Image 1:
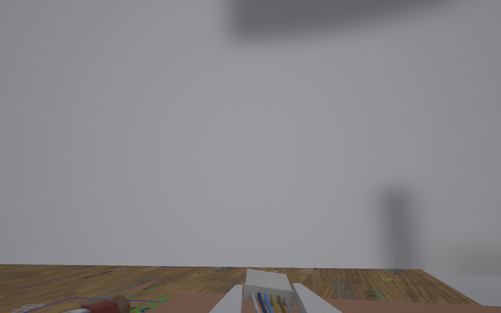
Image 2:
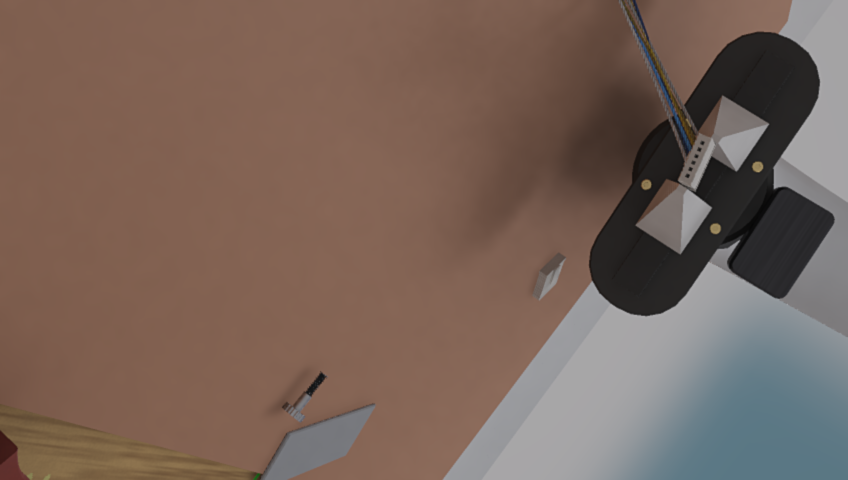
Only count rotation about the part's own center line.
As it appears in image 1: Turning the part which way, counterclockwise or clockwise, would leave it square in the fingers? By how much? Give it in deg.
Counterclockwise, 9.8 degrees

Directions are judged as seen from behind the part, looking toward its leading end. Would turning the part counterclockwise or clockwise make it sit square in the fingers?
Counterclockwise

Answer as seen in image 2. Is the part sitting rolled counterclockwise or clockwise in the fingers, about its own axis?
Counterclockwise
